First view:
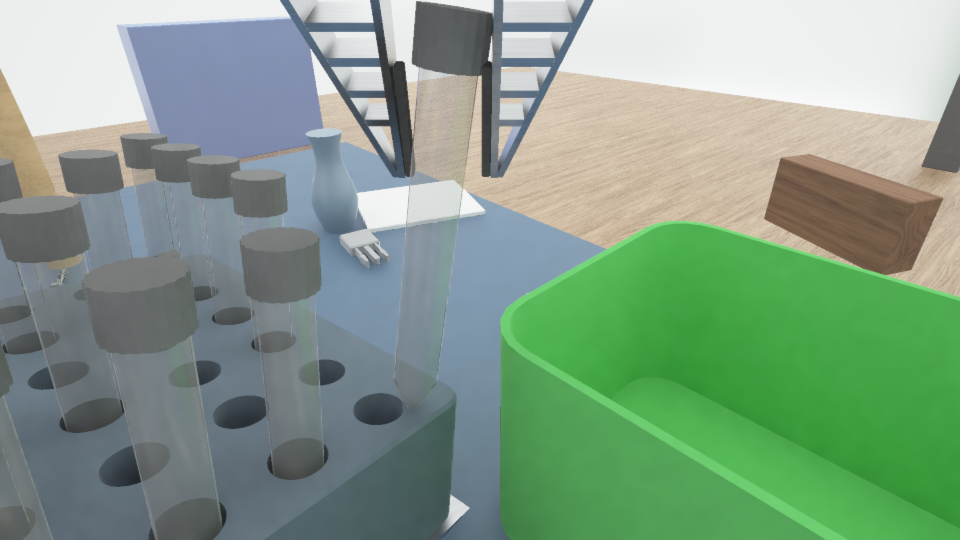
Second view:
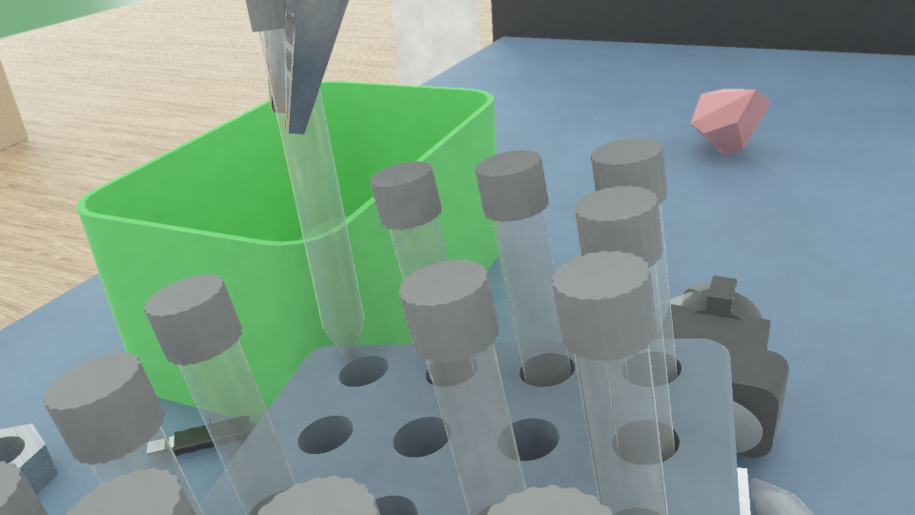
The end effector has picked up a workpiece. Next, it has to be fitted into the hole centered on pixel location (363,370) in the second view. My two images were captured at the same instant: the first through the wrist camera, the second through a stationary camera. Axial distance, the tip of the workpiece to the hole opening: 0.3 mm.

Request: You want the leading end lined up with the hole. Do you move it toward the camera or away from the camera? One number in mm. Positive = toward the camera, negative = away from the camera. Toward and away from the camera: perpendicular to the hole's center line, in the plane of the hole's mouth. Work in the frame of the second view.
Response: 9.4
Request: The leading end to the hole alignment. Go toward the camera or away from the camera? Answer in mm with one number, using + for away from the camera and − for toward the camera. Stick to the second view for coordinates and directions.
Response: -9.4
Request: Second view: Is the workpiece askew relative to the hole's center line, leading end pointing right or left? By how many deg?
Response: 6 degrees left
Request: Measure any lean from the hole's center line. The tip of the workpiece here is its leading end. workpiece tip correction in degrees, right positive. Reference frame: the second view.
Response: 6
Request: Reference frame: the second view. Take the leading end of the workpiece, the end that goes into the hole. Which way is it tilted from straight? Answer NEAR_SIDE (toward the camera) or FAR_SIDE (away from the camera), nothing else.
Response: NEAR_SIDE
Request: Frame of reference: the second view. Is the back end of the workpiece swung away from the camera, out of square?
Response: Yes
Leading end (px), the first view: [412, 406]
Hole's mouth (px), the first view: [378, 408]
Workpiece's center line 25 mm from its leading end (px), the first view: [420, 337]
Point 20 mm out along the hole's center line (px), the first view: [378, 348]
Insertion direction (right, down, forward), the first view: [-0.07, 0.92, 0.38]
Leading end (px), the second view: [350, 356]
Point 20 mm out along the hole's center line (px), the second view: [344, 311]
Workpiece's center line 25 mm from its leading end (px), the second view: [334, 277]
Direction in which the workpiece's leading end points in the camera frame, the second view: [0.13, 0.93, 0.35]
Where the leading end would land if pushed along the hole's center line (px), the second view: [350, 357]
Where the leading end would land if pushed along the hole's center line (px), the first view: [412, 407]
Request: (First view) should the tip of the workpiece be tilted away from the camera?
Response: no
